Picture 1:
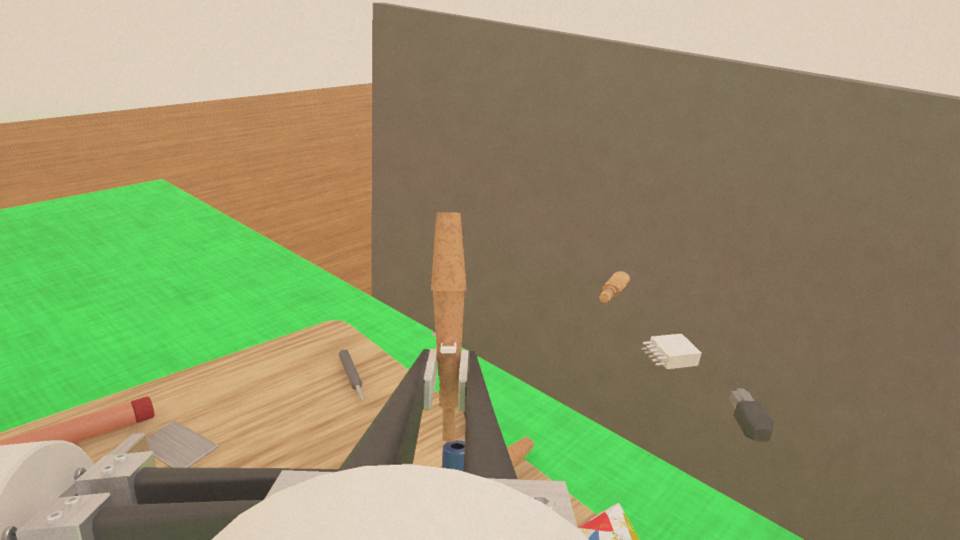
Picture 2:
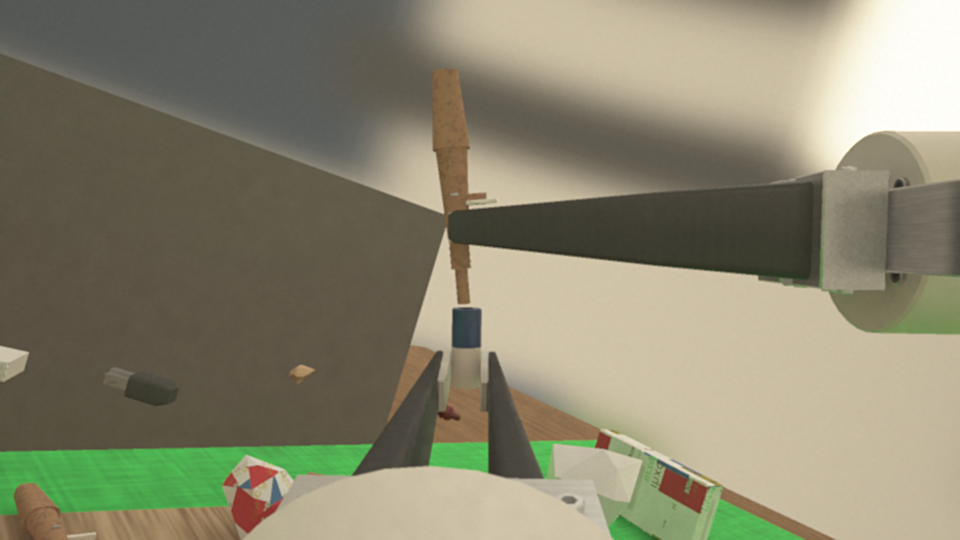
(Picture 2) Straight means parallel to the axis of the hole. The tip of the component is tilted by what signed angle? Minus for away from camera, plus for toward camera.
-2°

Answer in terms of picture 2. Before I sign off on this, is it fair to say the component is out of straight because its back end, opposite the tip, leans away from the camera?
No

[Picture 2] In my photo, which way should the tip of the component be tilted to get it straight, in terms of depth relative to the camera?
Toward the camera

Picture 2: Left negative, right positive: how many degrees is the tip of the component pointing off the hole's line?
5°

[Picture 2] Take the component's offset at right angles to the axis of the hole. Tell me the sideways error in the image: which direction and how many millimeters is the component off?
Left, 0.9 mm

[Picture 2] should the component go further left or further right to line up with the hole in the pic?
further right

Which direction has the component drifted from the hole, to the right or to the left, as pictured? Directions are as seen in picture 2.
It has drifted to the left.

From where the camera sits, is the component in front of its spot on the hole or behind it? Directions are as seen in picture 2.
in front

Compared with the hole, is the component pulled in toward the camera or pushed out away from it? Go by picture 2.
Pulled in

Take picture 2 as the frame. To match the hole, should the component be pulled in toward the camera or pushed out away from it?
Pushed out
